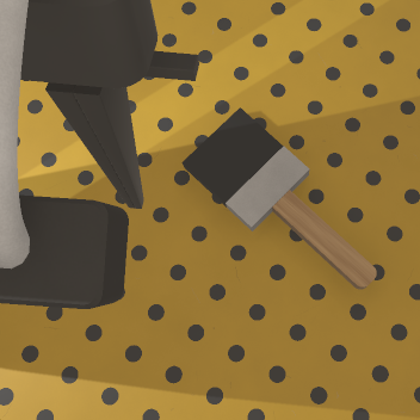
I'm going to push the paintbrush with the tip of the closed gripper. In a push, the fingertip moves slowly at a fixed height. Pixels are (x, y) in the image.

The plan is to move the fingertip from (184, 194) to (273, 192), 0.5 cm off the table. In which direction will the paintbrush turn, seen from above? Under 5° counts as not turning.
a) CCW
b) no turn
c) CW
c
